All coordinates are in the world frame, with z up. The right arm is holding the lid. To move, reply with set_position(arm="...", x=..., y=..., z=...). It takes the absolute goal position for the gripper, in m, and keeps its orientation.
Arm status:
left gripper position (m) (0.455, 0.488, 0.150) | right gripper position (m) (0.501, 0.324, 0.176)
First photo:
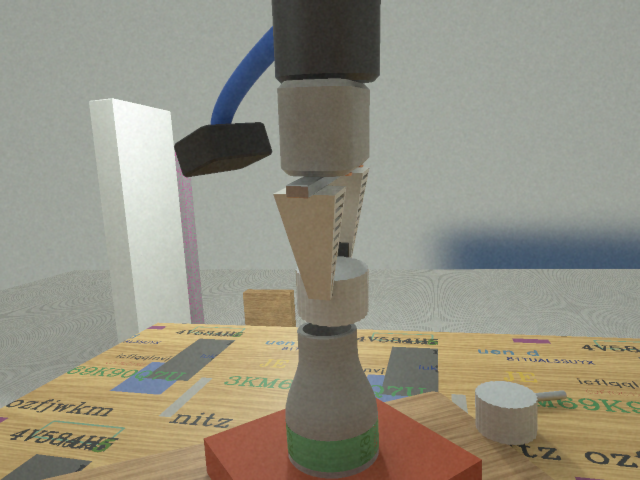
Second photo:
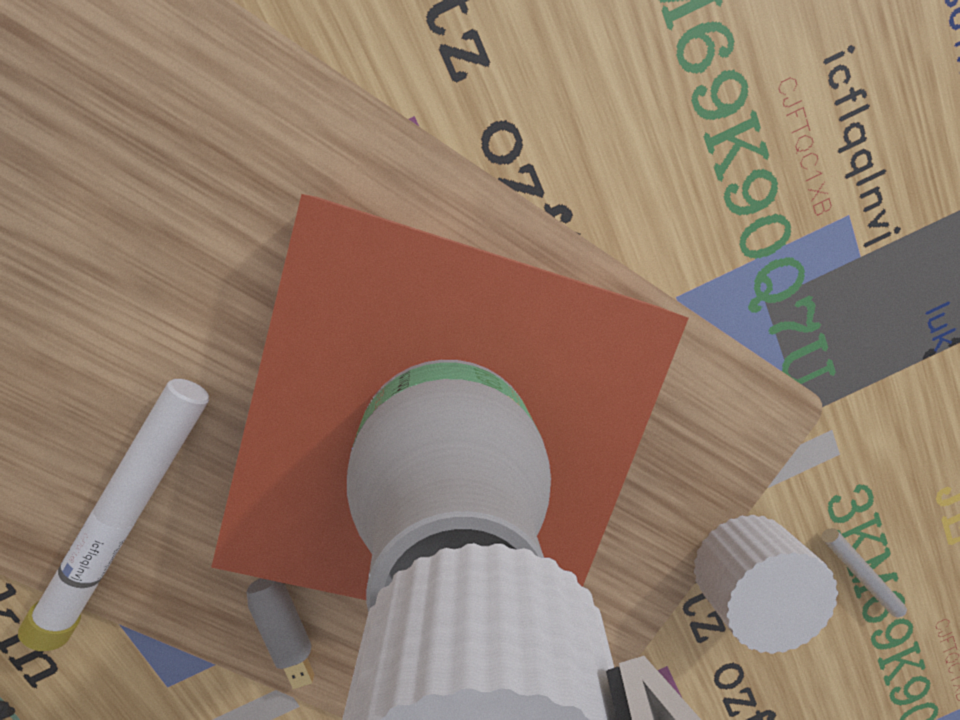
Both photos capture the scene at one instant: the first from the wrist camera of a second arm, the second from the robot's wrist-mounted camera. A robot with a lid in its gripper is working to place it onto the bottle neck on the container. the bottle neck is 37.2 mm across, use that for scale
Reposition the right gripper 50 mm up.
set_position(arm="right", x=0.501, y=0.324, z=0.226)
